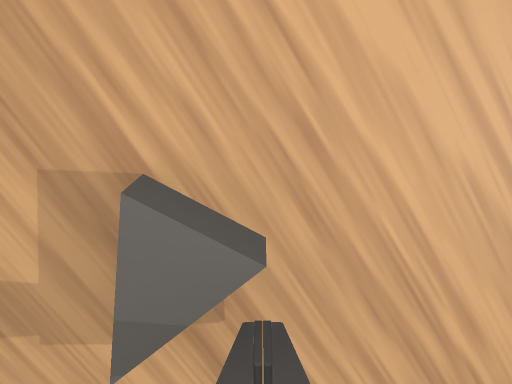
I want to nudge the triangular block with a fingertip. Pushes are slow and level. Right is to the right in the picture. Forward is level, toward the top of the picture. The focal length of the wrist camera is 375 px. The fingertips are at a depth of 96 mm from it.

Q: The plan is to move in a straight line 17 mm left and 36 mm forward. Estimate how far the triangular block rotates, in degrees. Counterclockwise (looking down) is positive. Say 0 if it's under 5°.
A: 55

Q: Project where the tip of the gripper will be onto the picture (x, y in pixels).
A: [189, 199]

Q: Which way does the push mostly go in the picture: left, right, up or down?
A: up

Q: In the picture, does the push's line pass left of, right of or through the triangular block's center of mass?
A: Right of it

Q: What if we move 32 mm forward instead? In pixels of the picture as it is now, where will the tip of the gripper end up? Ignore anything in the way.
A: [263, 214]
